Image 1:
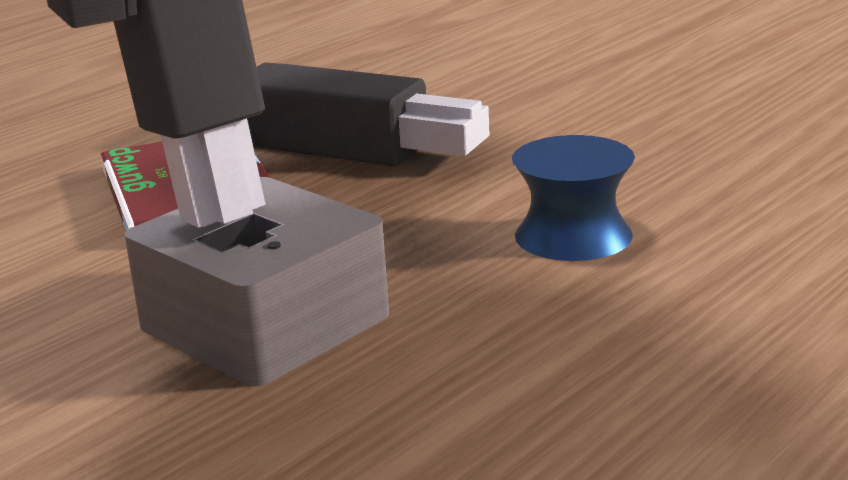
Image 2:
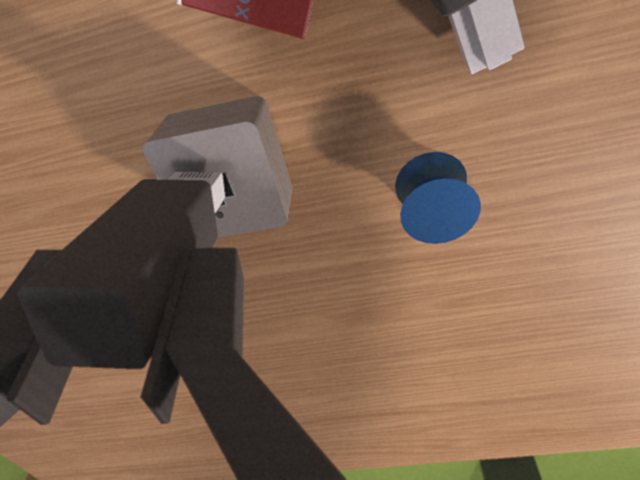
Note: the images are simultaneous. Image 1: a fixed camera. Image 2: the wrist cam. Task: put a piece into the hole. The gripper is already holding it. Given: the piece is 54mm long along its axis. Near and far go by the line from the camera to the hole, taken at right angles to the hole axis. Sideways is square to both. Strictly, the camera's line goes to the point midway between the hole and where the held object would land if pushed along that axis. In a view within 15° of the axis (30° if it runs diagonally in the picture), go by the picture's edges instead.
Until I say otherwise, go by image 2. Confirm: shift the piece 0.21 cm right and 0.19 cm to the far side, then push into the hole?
No. Swing the piece's tail end 6 deg right and 7 deg to the far side, pivoting on its leading end. Turn it 12 deg counterclockwise, as seen from its tail end. Then make that move, and slide it straight in.
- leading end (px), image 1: (223, 214)
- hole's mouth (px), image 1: (238, 232)
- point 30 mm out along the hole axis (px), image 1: (214, 45)
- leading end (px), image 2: (200, 184)
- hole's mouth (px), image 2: (208, 188)
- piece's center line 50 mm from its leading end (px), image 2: (100, 311)
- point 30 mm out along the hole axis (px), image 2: (173, 266)
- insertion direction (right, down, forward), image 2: [0.03, -0.62, 0.78]
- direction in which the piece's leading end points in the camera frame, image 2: [0.06, -0.49, 0.87]
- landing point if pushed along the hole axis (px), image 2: (203, 179)
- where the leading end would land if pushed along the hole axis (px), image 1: (225, 228)
